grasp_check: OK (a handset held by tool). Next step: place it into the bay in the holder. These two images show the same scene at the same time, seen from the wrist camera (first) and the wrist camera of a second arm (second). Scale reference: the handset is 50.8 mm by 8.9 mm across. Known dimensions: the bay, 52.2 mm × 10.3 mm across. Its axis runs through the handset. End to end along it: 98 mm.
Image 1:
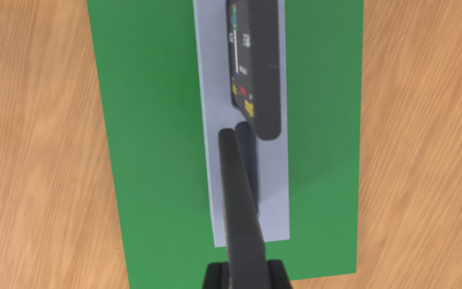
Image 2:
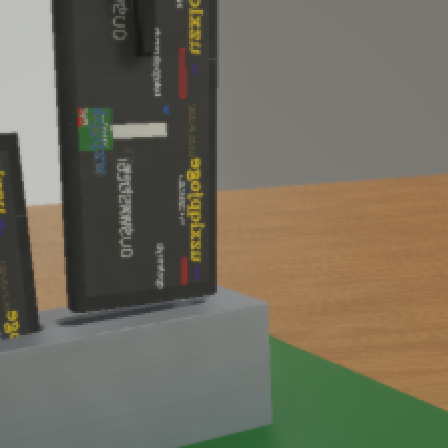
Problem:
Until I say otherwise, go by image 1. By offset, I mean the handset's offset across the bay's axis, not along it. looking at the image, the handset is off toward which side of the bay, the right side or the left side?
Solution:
the left side

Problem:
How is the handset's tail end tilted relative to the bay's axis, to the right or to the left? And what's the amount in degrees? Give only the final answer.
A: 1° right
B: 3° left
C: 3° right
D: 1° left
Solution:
B

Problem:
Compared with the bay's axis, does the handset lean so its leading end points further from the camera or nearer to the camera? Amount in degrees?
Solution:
1° nearer
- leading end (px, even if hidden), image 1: (229, 177)
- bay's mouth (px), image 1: (247, 172)
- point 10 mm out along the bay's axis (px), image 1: (250, 179)
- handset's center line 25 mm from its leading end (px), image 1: (233, 200)
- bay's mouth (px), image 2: (134, 310)
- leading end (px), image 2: (144, 301)
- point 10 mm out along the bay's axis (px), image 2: (132, 281)
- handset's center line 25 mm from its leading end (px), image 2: (142, 224)
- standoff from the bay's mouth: 5 mm
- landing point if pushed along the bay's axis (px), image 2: (145, 316)
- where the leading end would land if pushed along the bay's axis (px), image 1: (228, 174)

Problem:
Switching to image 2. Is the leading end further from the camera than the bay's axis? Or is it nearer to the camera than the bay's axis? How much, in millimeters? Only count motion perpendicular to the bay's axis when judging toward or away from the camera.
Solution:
9 mm nearer

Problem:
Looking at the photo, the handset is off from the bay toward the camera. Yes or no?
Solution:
Yes
